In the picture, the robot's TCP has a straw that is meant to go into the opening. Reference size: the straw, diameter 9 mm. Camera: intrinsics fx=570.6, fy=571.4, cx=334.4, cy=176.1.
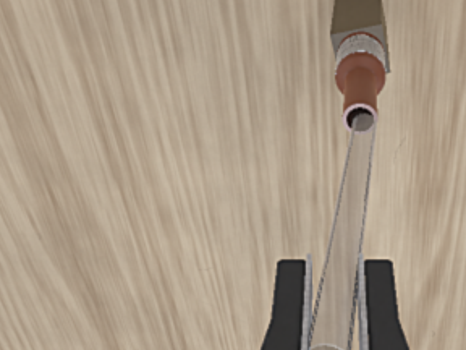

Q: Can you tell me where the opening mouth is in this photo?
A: x=360, y=119

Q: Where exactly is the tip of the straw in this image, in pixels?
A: x=364, y=125

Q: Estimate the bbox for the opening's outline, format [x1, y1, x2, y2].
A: [346, 107, 374, 131]

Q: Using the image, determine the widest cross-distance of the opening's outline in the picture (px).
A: 28

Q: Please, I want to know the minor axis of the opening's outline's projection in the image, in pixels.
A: 24

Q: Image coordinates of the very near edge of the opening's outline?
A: x=360, y=107

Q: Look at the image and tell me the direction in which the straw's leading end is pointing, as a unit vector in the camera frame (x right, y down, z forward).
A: [0.11, -0.49, 0.86]

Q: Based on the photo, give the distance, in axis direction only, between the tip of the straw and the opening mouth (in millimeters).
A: 1.6

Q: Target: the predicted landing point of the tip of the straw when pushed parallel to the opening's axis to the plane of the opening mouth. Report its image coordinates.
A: x=364, y=123

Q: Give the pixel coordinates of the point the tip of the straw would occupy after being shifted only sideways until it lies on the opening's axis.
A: x=360, y=121

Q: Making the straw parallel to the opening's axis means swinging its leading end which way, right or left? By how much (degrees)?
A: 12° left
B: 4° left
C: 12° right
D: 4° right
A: B

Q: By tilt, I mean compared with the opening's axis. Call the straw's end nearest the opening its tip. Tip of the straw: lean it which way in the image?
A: Left

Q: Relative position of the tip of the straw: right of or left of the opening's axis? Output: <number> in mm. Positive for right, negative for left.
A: 1.7
